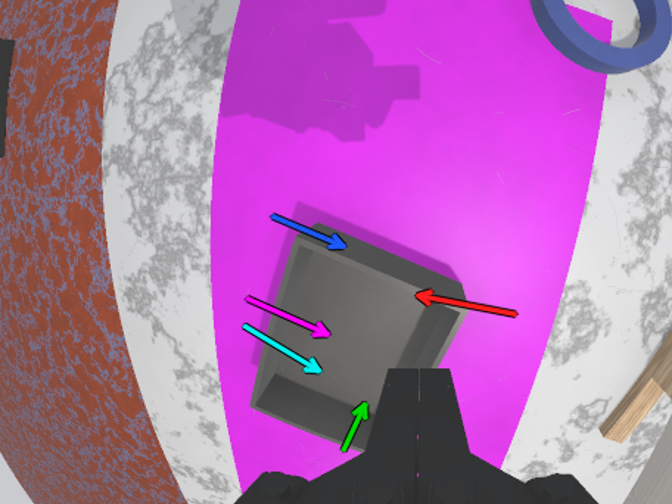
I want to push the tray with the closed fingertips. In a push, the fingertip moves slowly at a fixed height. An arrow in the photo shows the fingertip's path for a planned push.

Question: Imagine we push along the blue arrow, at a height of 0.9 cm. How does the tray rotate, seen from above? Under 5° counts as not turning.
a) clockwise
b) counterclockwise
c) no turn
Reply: a
